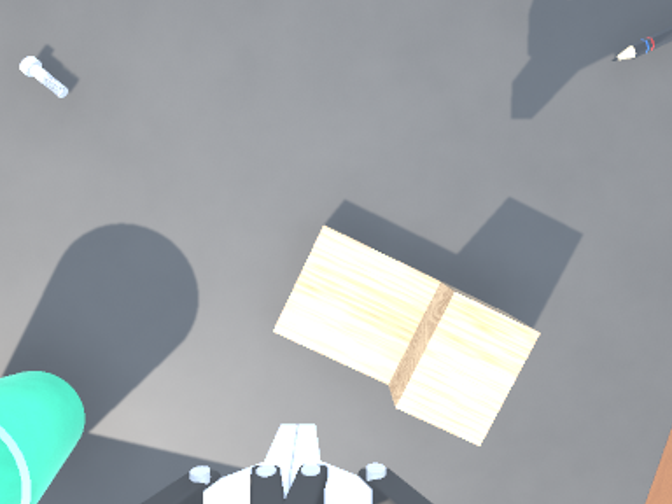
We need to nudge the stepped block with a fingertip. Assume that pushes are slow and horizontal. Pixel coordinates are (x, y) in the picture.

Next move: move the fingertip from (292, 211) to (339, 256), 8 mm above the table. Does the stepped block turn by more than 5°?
No.
